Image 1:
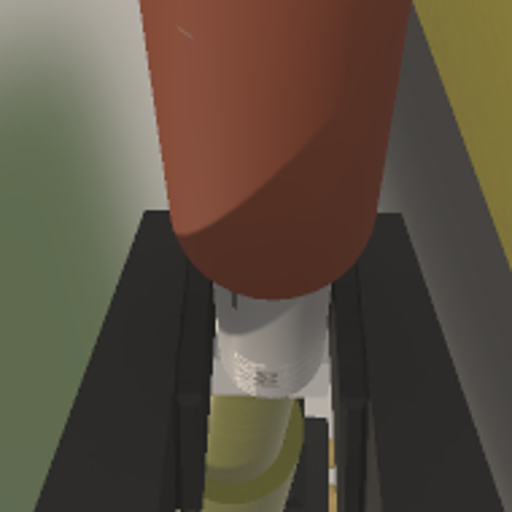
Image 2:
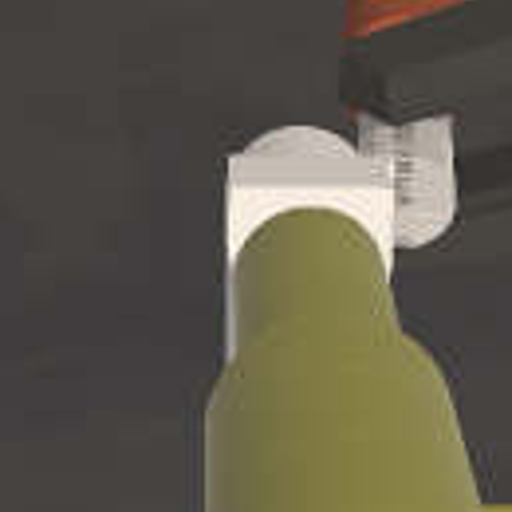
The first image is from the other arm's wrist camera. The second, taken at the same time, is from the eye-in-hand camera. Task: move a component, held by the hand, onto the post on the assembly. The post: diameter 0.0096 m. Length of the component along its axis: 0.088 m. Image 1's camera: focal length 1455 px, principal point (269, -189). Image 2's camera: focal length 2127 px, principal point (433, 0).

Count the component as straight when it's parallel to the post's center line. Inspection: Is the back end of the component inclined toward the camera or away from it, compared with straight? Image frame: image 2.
The back end is inclined 5° toward the camera.
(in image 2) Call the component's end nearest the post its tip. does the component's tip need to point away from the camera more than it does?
no
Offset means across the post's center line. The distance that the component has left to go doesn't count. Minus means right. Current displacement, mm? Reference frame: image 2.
10.2 mm
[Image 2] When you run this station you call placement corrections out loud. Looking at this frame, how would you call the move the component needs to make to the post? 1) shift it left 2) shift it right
2
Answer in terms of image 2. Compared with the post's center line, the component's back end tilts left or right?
right
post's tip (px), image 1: (271, 343)
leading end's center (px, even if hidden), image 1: (266, 237)
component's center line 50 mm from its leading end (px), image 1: (233, 417)
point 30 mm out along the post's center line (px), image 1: (270, 426)
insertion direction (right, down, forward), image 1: [0.00, -0.59, -0.81]
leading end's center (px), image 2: (298, 196)
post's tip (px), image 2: (405, 200)
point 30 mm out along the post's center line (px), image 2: (406, 340)
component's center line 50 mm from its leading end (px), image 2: (327, 410)
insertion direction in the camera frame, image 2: [-0.01, -0.29, 0.96]
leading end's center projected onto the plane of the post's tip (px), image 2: (299, 191)
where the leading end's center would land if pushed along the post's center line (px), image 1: (266, 233)
